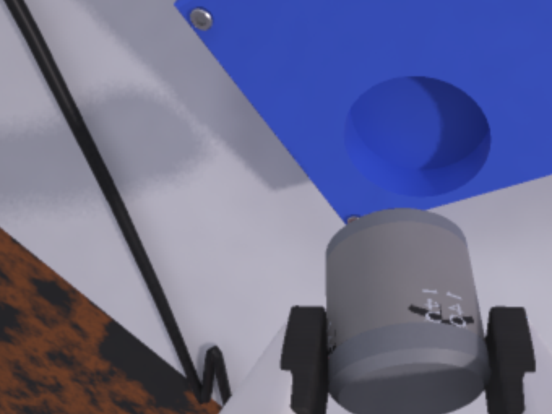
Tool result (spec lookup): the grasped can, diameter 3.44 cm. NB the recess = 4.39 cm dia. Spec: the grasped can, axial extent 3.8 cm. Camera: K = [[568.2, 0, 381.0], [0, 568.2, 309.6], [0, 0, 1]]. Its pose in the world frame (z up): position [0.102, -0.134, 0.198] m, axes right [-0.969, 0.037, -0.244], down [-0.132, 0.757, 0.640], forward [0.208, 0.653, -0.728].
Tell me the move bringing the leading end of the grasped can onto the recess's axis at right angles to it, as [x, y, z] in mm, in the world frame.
[-0.6, 5.1, -1.4]
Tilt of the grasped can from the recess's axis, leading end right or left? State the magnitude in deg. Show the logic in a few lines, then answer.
Leading end at (395, 249)
30 mm back along its center line: (407, 360)
If it were straight, that would be at (380, 355)
The difference has a component of 27.7 px right
At about 4.64 px/mm, that's 27.7 / 4.64 = 6.0 mm
Its rear end leans asin(6.0 / 30) = 12° that way, so its leading end points left
=> 12 deg left
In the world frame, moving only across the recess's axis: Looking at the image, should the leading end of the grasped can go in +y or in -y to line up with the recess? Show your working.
Move right ≈ 1.5 mm, along [-0.98, 0.13, -0.14]
Move away from the camera ≈ 5.1 mm, along [0.16, 0.96, -0.23]
y: 1.5 × 0.13 + 5.1 × 0.96 = 5.1 mm
=> +y
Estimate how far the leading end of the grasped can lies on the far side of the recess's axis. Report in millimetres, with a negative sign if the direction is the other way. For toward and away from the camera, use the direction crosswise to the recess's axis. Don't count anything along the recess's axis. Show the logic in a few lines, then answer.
Leading end at (395, 249), recess at (416, 142)
Gap along the axis ≈ 46.8 mm
Pushed straight in, it lands at (413, 128)
Its miss has a component of 14.2 px towards the camera
Scale that way ≈ 2.79 px/mm
Offset = 14.2 / 2.79 = 5.1 mm
=> -5.1
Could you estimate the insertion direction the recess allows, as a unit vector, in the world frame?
[0.11, -0.24, -0.96]
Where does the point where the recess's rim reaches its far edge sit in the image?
(408, 196)
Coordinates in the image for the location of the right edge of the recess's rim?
(489, 152)
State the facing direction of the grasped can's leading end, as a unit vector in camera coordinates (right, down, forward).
[-0.07, -0.85, 0.52]
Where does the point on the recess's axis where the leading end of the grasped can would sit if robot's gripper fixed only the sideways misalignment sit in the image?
(399, 263)
